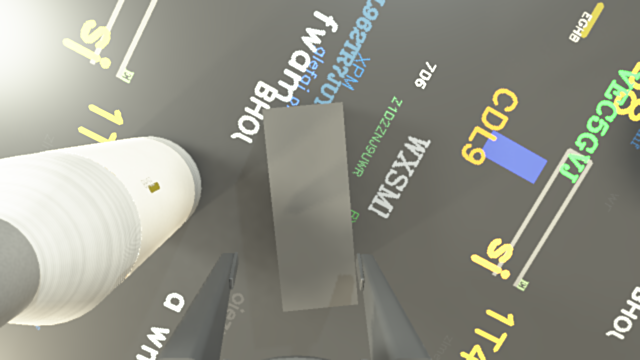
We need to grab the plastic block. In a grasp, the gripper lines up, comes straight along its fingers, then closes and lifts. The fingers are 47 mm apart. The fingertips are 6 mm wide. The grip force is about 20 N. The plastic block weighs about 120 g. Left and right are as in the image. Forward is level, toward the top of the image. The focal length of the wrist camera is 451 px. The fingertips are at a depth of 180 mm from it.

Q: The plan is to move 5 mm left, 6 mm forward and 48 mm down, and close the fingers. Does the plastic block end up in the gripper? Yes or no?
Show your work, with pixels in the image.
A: Open fingertips: (240, 216) and (334, 217)
Their height above the table: 12 mm
Way in: a finger hits the plastic block at (341, 267).
Answer: No

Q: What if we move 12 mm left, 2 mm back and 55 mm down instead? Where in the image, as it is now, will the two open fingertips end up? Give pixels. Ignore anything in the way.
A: (230, 228) and (321, 229)

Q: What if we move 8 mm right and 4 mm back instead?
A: (257, 267) and (374, 268)
